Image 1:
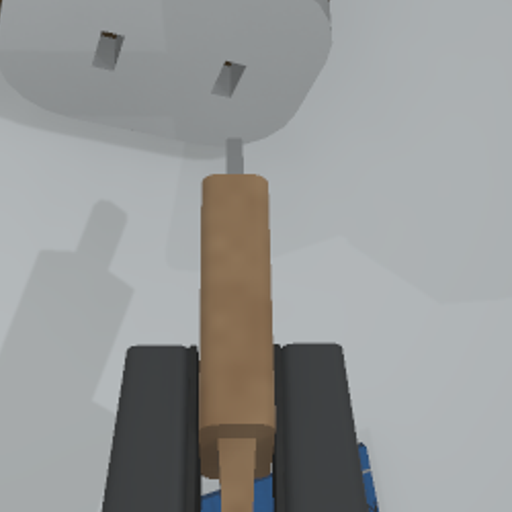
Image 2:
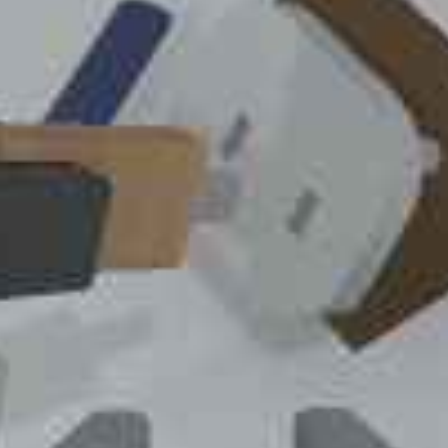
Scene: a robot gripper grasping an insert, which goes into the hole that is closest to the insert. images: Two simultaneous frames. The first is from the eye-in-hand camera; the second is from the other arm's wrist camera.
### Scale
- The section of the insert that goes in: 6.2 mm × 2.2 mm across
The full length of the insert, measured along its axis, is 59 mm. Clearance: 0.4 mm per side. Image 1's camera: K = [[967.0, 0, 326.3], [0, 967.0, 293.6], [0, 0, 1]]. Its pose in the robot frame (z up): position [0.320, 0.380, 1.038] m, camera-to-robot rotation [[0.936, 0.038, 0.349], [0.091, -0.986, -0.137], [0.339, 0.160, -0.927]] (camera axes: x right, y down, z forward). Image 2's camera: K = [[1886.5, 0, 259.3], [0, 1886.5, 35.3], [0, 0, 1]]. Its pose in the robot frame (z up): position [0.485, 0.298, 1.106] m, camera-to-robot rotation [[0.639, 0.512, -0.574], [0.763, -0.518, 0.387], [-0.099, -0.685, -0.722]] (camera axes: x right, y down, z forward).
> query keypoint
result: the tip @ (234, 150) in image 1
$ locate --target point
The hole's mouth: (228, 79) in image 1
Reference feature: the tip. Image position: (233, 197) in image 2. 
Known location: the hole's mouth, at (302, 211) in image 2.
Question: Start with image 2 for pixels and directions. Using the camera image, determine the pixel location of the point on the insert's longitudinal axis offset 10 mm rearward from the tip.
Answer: (176, 197)

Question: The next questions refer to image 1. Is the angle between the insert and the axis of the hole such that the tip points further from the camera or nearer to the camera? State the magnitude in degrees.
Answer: 0.0 degrees

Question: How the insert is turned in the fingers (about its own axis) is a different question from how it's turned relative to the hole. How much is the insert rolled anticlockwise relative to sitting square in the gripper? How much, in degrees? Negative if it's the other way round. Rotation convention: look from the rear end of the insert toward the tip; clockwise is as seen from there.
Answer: -1.3

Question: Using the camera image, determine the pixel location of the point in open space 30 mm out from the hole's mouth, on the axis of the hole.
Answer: (228, 262)

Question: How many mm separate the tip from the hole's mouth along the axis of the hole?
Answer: 14.4 mm

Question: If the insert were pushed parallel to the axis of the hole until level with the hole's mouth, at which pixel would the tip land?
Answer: (233, 67)

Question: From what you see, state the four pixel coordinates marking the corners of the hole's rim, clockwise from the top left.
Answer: (225, 60), (246, 65), (230, 98), (210, 93)

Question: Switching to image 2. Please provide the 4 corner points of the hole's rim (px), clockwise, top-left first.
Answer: (307, 184), (320, 198), (297, 239), (285, 225)

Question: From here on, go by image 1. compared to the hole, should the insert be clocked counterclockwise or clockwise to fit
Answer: clockwise

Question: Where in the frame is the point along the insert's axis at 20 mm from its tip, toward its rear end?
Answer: (235, 283)

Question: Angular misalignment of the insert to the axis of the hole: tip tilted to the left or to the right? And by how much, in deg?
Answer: 0.0 degrees

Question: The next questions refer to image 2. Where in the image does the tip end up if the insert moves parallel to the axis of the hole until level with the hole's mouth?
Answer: (310, 196)

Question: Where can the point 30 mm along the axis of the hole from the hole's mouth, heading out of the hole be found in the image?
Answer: (134, 214)

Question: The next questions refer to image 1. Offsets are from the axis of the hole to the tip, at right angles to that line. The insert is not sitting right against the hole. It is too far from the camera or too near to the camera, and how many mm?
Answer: Too near to the camera, by 2.5 mm.
